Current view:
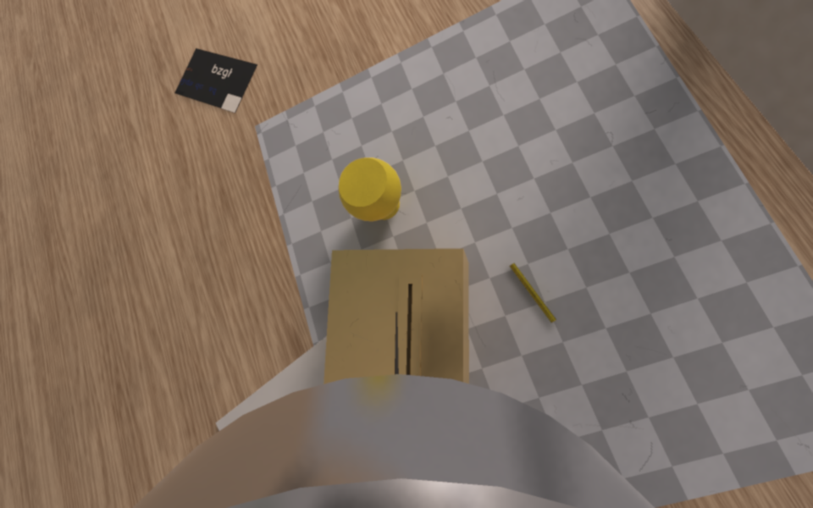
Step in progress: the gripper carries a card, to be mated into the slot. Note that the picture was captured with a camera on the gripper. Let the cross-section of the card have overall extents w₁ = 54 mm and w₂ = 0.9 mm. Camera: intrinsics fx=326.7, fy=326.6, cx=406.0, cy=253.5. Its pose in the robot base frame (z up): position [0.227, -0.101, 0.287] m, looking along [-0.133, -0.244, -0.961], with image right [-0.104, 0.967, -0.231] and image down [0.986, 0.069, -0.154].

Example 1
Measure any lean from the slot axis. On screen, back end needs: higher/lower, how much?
Higher, 9°
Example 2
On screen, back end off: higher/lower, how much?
Lower, 9°
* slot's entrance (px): [408, 332]
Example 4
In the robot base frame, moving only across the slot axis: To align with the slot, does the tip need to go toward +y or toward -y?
-y
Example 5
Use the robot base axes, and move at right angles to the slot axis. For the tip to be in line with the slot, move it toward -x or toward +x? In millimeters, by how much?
14.8 mm -x
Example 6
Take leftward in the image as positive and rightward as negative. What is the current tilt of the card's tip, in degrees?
15°
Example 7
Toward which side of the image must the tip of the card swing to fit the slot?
Right
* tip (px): [395, 367]
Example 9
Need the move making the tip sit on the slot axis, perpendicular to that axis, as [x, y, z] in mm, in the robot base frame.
[-14.8, -0.9, 0.0]
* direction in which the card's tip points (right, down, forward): [-0.03, 0.01, 1.00]
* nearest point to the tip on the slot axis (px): [397, 336]
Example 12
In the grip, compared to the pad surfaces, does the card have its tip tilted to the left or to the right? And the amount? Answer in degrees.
0°
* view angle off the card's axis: 19°
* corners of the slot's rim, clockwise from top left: [408, 283], [412, 283], [409, 383], [405, 383]
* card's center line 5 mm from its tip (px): [395, 371]
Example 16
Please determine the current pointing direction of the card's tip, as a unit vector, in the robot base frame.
[-0.12, -0.27, -0.95]
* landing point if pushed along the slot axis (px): [407, 359]
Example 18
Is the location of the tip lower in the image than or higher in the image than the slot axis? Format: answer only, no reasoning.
lower
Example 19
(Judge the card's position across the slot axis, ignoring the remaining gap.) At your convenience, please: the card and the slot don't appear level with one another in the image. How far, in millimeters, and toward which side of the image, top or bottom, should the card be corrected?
Toward the top, 14.8 mm
